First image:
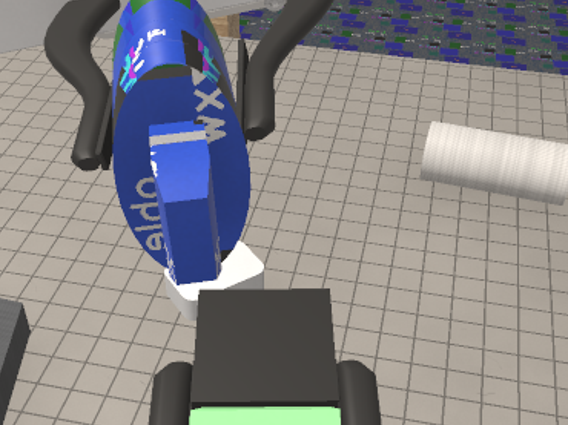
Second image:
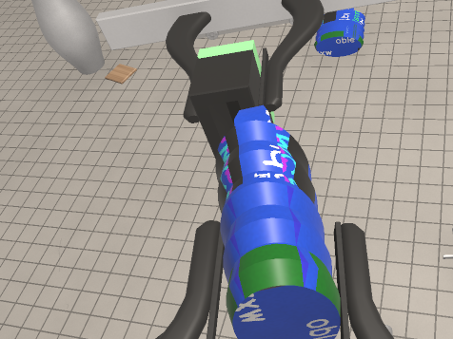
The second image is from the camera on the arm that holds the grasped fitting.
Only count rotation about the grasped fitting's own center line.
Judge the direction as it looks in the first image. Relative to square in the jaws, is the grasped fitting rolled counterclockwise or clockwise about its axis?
Clockwise

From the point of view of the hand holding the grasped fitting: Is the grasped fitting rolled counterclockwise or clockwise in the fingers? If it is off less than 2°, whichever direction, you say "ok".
Counterclockwise

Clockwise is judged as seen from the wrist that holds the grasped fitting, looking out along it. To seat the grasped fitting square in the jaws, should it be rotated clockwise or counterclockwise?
Clockwise

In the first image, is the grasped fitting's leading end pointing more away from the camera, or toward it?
Toward
